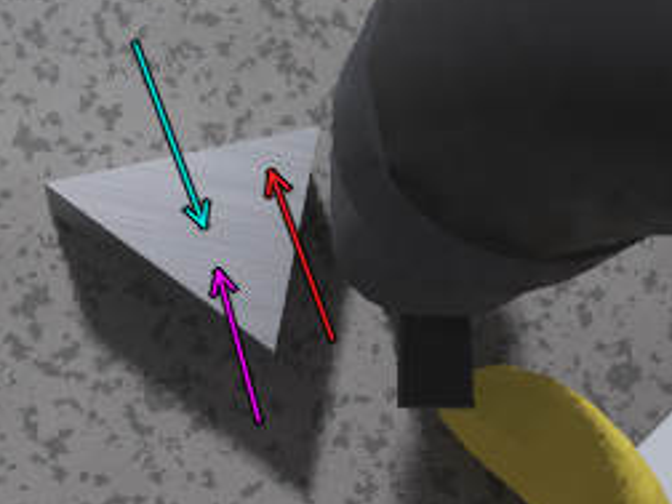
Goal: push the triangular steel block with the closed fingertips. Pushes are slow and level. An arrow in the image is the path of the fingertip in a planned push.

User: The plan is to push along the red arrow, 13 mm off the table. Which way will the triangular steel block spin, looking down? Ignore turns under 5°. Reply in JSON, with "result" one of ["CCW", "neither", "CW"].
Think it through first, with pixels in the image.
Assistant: The push goes from (332, 339) to (271, 172).
In the image, it goes mostly up.
The center of mass is at (208, 231).
The push's line passes right of the center of mass.
Pushing up, right of the center of mass, turns it counterclockwise.
Answer: {"result": "CCW"}
